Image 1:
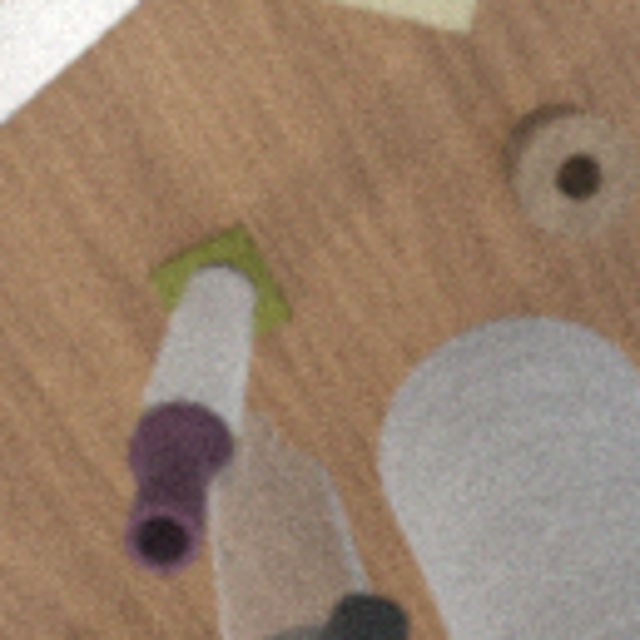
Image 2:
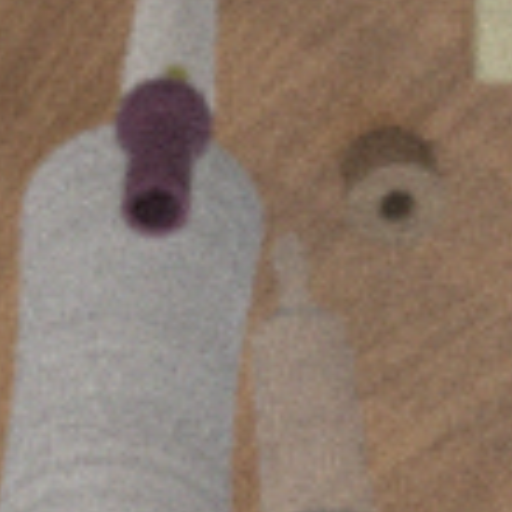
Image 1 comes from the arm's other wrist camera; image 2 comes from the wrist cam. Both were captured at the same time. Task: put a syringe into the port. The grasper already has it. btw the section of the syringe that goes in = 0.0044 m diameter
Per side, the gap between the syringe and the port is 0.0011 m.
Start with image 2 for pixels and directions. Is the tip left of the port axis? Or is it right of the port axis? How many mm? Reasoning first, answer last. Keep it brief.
Tip at (289, 242), port at (155, 209)
Gap along the axis ≈ 0.6 mm
Pushed straight in, it lands at (289, 239)
Its miss has a component of 134.4 px right
Scale that way ≈ 7.48 px/mm
Offset = 134.4 / 7.48 = 18.0 mm
Answer: Right, 18.0 mm
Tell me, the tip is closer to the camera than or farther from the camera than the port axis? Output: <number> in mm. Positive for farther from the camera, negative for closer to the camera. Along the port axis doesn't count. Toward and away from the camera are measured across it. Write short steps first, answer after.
Image 2: tip at (289, 242), port at (155, 209)
Image 1: tip at (255, 424), port at (162, 540)
Let g be the gap along the axis, d the offset away from image 2's camera, and s the offset to the right in image 2
s ≈ 18.0 mm
In image 2 it looks 2.8 mm out along the axis: 0.55 g + 0.83 d - 0.1 s = 2.8
In image 1 it looks 7.0 mm across the axis (right is positive): 0.99 d + 0.11 s = 7.0
Solving: g = 0.7 mm, d = 5.1 mm
Answer: 5.1
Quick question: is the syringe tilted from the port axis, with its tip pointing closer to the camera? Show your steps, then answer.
If it were straight, the syringe would be seen about 35° from end-on
It's seen about 42° from end-on
Its tail end leans 42 - 35 = 7° farther from the camera, so its tip points closer to the camera
Answer: Yes
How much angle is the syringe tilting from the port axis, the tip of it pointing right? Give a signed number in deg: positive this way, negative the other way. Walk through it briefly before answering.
Tip at (289, 242)
30 mm back along its center line: (308, 412)
If it were straight, that would be at (301, 392)
The difference has a component of 9.0 px right
At about 8.61 px/mm, that's 9.0 / 8.61 = 1.0 mm
Its tail end leans asin(1.0 / 30) = 2° that way, so its tip points left
Answer: -2
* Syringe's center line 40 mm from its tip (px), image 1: (299, 629)
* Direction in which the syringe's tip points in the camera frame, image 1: [-0.15, -0.24, 0.96]
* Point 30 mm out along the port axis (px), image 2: (142, 355)
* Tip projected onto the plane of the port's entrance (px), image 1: (255, 422)
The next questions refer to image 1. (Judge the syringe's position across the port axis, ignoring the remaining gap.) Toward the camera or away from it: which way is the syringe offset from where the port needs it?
Toward
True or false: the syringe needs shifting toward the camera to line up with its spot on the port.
False
